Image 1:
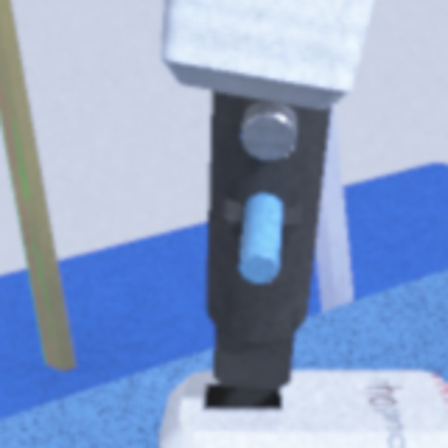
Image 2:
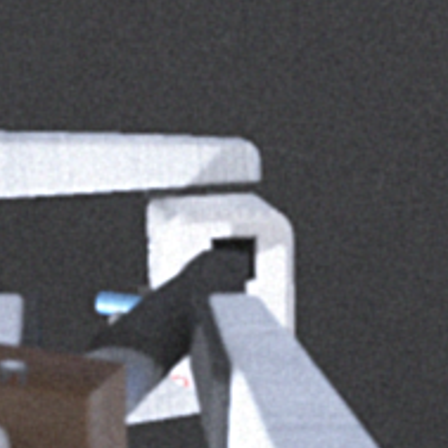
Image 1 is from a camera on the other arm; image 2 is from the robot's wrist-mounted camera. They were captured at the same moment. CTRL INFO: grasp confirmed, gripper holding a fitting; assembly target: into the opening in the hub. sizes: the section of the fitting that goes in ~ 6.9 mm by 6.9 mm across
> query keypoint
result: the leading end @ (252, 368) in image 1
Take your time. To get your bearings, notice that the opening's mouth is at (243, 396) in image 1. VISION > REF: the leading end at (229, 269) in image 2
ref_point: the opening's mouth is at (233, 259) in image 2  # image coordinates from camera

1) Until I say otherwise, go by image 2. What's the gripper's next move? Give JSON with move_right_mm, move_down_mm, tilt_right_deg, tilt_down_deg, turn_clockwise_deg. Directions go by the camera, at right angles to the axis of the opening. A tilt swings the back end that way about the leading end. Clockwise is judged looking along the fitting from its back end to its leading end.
{"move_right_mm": 1.1, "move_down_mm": -0.9, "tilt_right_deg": 27, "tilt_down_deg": -4, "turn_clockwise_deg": -2}
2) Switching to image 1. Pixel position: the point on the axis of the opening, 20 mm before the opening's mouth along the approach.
(242, 184)
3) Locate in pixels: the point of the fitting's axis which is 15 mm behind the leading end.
(261, 241)
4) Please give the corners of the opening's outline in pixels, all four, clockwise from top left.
(205, 383), (281, 384), (282, 410), (202, 410)
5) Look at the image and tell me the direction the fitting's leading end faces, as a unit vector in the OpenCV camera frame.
[-0.05, 0.71, 0.71]
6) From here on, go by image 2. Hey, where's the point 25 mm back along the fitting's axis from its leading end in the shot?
(172, 320)
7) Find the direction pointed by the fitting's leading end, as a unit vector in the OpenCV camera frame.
[0.45, -0.16, 0.88]
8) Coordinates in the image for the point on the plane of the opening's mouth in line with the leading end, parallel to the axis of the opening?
(226, 265)
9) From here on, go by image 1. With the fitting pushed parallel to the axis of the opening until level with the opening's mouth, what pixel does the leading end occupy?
(252, 401)
